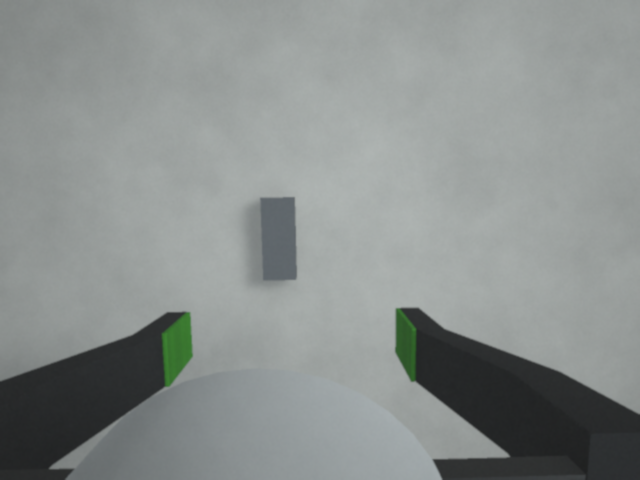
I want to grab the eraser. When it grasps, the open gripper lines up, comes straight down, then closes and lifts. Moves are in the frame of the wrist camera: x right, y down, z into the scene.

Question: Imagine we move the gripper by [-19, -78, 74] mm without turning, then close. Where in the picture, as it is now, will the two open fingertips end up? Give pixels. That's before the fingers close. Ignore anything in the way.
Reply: [203, 189] and [344, 188]

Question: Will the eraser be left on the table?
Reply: No

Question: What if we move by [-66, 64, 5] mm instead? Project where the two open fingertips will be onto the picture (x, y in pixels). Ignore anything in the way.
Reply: [57, 464] and [257, 459]
